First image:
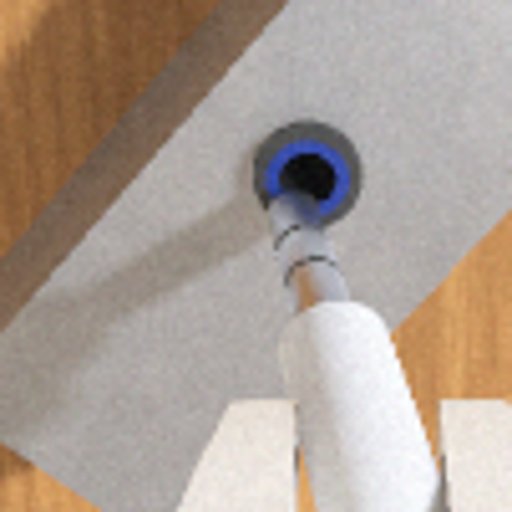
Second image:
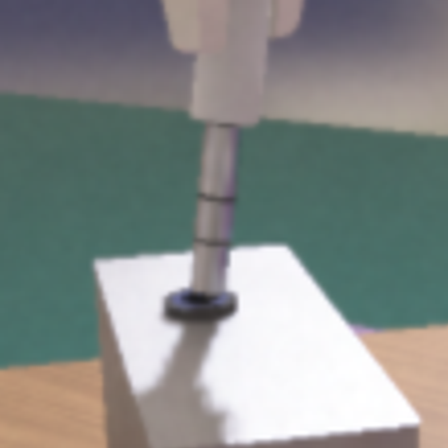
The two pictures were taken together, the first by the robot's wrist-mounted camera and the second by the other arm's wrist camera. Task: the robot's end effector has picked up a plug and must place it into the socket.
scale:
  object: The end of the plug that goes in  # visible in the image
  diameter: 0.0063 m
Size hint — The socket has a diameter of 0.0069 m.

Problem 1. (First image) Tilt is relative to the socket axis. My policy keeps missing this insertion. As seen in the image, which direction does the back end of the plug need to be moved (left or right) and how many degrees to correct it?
Left, 9 degrees
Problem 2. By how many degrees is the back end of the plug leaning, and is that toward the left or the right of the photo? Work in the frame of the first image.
9°, toward the right.
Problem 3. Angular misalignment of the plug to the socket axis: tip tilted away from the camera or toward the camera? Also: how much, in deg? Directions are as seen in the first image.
3 degrees toward
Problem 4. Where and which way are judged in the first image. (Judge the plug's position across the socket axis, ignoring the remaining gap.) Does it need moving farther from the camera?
No.
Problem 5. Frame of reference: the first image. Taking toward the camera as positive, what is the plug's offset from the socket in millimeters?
-3.4 mm
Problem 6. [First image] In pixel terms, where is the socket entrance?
(307, 179)
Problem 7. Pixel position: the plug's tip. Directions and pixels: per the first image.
(293, 211)
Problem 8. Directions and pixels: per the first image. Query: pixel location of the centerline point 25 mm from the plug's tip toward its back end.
(326, 322)
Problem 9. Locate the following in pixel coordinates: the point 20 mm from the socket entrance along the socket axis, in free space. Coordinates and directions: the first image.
(307, 255)
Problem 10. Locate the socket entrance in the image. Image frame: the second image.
(200, 298)
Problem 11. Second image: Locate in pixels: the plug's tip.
(207, 294)
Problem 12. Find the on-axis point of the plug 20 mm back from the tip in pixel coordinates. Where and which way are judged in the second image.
(219, 178)
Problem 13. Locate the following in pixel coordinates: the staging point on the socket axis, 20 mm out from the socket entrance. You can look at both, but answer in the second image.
(195, 185)
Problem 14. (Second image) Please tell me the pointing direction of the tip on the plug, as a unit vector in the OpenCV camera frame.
[-0.11, 0.98, 0.19]
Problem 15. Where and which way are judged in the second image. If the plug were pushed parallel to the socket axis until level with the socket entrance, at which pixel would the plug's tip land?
(208, 304)
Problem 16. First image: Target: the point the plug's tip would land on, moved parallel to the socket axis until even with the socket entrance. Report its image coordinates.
(293, 205)
